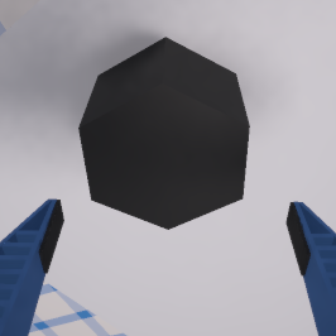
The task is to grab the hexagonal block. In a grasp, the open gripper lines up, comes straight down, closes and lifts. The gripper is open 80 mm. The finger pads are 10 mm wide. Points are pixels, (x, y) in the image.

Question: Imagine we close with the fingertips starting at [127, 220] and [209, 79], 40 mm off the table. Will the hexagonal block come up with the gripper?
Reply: Yes.
